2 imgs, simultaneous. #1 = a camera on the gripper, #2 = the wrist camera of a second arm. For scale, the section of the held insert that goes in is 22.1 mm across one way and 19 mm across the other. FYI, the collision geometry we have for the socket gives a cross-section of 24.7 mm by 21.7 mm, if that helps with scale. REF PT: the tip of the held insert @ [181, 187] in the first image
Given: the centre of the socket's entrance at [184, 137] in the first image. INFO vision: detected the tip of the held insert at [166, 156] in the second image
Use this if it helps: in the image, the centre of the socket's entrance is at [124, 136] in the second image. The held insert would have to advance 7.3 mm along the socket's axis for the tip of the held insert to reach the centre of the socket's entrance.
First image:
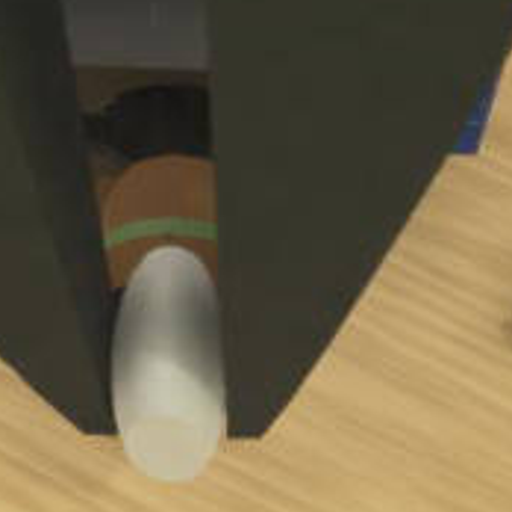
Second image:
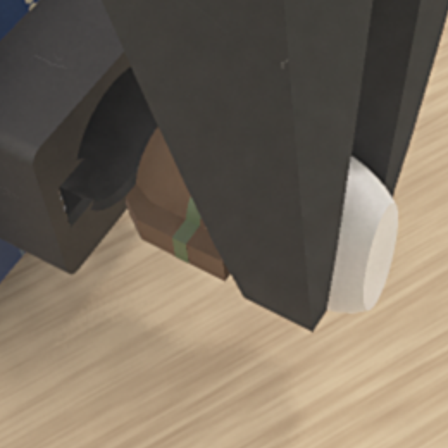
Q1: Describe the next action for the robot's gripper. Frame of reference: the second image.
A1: It's lined up and straight, so slide it straight in.
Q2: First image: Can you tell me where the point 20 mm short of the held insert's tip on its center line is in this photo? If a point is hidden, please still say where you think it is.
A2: [173, 332]
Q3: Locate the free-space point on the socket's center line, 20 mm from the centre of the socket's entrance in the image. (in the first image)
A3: [177, 278]
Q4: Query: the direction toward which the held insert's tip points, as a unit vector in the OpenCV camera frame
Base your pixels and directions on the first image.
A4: [0.02, -0.94, 0.35]
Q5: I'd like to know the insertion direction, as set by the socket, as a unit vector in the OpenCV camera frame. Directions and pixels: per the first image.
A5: [0.01, -0.94, 0.35]
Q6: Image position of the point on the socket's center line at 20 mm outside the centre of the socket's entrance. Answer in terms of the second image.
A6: [241, 192]
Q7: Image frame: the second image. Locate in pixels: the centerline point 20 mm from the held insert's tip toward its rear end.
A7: [285, 213]
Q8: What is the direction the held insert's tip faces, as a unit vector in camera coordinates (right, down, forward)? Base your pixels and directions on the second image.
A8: [-0.87, -0.43, 0.23]
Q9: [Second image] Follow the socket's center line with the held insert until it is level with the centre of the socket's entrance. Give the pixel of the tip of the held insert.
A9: [124, 137]
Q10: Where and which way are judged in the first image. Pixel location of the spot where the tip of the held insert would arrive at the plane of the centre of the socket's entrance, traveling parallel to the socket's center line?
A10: [184, 137]
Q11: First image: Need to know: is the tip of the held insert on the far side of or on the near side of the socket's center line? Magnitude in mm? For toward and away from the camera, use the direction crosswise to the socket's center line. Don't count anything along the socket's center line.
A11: 0.0 mm
